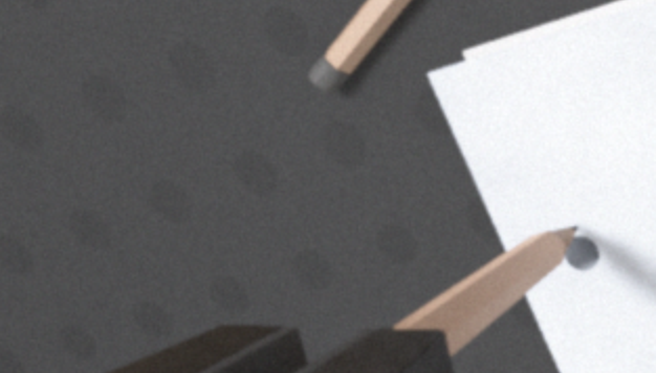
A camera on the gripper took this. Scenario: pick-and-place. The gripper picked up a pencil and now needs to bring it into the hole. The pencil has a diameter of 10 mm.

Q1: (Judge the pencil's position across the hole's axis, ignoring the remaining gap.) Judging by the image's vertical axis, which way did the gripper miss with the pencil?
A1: Up
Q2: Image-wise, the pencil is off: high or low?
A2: High
